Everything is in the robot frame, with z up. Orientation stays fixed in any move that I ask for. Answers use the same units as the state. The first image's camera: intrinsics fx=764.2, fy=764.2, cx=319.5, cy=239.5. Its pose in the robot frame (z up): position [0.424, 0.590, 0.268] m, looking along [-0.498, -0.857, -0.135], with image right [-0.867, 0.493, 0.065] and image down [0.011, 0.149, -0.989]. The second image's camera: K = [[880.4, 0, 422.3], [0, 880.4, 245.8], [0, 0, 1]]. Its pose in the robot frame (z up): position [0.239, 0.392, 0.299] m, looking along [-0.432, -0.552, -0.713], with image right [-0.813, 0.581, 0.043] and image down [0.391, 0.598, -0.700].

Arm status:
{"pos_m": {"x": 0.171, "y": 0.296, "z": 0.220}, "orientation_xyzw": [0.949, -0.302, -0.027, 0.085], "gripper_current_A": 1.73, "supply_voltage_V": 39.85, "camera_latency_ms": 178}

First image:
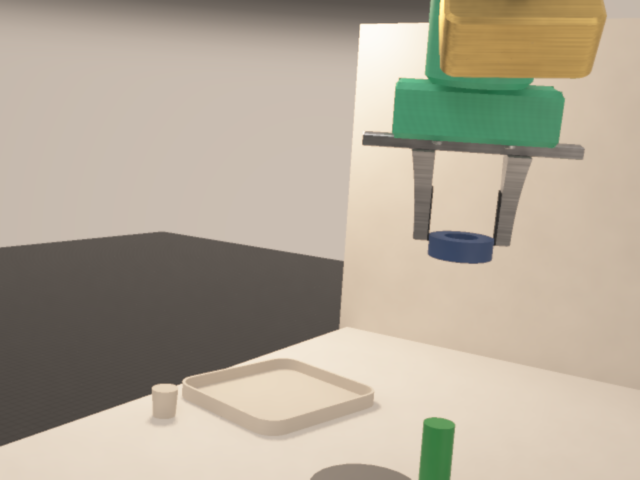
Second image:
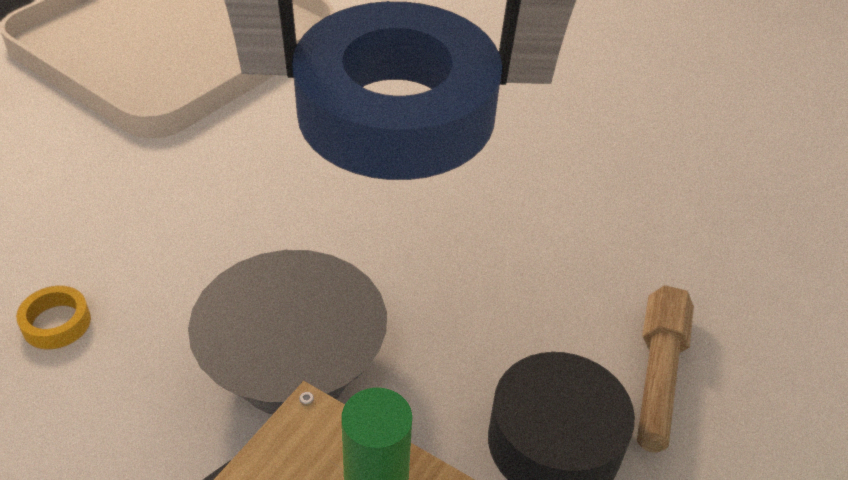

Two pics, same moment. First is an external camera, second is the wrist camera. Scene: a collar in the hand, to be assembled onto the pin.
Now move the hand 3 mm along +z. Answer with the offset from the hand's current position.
{"x": 0.000, "y": 0.000, "z": 0.003}
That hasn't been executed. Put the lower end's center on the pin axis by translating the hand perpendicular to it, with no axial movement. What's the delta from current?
{"x": 0.003, "y": -0.001, "z": 0.000}
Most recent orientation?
[0.949, -0.302, -0.027, 0.085]
